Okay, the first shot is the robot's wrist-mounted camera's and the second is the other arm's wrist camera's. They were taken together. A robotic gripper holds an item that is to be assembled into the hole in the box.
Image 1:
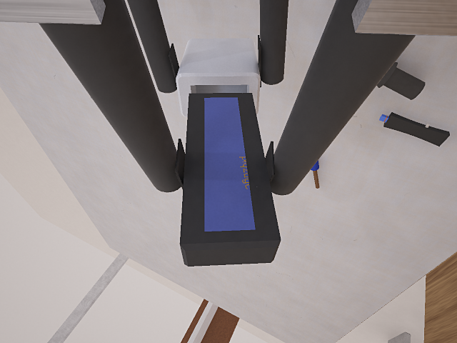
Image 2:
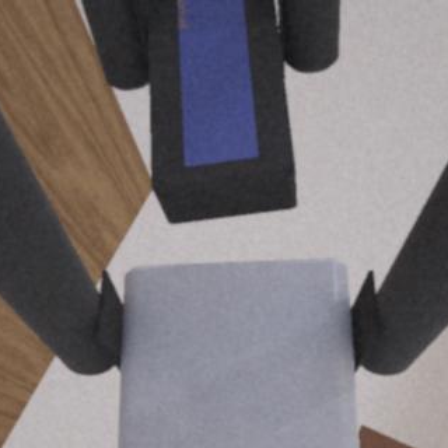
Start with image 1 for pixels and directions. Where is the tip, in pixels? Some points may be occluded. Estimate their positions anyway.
x=220, y=104
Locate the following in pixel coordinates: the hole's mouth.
x=220, y=98
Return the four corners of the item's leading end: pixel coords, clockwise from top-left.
x=192, y=94, x=248, y=93, x=246, y=113, x=193, y=113
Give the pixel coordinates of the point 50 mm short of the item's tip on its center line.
x=225, y=188
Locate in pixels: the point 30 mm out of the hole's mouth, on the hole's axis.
x=218, y=132
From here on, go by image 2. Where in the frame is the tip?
x=228, y=203
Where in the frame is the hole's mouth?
x=234, y=283
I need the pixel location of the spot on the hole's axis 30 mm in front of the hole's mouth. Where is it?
x=233, y=155
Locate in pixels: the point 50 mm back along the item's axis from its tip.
x=214, y=21
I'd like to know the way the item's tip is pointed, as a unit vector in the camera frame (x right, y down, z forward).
[0.07, 0.94, -0.33]
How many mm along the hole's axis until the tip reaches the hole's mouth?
15.5 mm
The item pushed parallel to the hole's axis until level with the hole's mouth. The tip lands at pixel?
x=228, y=273
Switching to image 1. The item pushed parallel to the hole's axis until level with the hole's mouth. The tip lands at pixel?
x=221, y=88
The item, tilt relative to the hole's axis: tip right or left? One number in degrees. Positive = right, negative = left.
-4
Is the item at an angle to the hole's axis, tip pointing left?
yes
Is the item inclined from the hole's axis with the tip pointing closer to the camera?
yes
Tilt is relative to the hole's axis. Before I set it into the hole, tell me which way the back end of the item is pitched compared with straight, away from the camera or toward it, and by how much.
Away from the camera by 5°
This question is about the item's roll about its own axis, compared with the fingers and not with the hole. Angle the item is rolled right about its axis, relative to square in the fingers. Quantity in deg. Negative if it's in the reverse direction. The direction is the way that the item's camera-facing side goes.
0
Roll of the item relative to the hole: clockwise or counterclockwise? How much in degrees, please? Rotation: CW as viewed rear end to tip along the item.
clockwise, 2°
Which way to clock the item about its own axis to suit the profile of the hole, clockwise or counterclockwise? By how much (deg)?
counterclockwise, 2°
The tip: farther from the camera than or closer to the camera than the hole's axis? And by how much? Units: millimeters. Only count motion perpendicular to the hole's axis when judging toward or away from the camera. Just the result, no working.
closer, 5.9 mm
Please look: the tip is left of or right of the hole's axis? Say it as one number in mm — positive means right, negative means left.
0.2
